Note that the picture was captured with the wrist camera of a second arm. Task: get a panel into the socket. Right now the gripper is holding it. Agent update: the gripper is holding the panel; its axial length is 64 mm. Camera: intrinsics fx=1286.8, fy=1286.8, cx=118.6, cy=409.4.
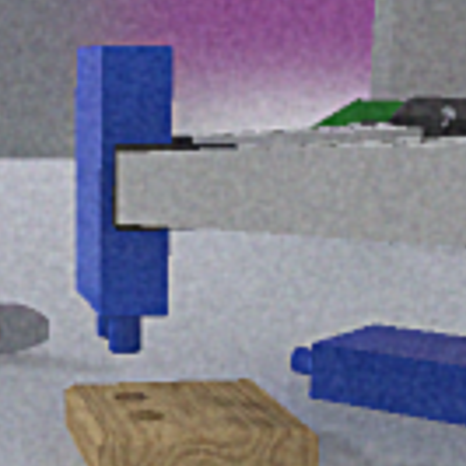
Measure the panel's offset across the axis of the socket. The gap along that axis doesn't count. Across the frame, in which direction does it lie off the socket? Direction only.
left

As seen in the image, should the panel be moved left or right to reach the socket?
Right

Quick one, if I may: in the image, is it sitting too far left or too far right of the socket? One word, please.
left

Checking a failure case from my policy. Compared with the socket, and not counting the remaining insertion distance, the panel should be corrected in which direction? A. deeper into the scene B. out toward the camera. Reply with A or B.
B

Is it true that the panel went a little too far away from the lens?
Yes

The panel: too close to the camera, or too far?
Too far
